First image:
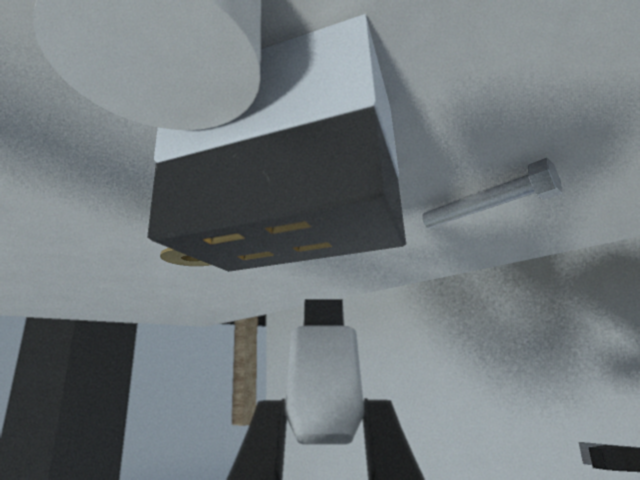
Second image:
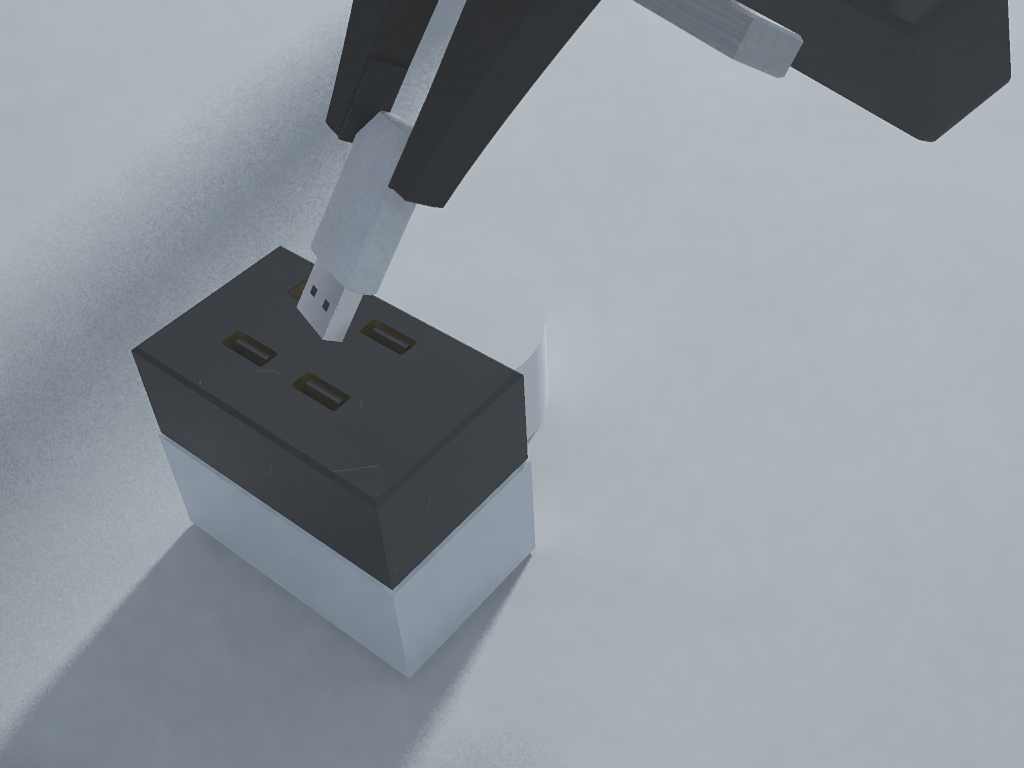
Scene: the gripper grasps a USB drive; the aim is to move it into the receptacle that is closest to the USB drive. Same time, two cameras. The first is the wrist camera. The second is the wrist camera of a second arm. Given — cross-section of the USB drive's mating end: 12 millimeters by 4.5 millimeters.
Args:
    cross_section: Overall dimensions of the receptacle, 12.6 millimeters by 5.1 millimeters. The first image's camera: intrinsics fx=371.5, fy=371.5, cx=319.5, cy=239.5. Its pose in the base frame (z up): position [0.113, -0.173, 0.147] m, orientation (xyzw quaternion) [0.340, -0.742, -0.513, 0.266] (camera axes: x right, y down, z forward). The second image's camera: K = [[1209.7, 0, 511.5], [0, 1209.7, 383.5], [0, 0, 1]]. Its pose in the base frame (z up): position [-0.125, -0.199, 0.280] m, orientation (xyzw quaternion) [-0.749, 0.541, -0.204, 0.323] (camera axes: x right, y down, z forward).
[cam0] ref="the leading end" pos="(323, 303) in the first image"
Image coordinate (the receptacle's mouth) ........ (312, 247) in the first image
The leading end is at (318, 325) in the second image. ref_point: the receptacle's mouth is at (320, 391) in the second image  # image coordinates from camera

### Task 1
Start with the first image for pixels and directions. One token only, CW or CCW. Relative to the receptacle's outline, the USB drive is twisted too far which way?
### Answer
CW
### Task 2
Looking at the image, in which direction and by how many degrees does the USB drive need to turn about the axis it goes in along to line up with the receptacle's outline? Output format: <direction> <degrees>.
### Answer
counterclockwise 20
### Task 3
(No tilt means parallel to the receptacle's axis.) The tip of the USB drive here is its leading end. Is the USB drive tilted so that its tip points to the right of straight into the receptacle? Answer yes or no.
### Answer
yes
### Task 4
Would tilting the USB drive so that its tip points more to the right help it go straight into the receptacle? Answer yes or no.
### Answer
no
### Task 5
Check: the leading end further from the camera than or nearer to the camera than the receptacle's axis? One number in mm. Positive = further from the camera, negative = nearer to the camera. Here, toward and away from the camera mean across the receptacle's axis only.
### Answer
-1.5
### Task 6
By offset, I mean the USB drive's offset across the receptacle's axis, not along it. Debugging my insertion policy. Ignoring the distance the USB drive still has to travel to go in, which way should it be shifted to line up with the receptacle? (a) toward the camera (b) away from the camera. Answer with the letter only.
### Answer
b
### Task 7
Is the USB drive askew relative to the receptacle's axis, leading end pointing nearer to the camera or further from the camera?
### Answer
Further
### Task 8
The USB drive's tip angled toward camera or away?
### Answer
away
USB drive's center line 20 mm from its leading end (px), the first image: (324, 357)
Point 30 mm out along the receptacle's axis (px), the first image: (315, 339)
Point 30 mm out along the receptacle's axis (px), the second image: (295, 277)
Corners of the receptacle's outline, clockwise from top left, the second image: (290, 385), (307, 370), (351, 397), (333, 411)
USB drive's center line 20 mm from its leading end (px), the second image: (358, 233)
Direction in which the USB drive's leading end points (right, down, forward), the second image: [-0.42, 0.83, 0.37]
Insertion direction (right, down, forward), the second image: [0.04, 0.71, 0.71]
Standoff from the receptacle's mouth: 19.3 mm
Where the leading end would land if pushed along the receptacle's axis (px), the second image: (333, 396)
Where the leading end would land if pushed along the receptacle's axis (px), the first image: (320, 245)
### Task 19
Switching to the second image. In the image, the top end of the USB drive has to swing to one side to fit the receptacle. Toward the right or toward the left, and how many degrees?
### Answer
Toward the left, 32°
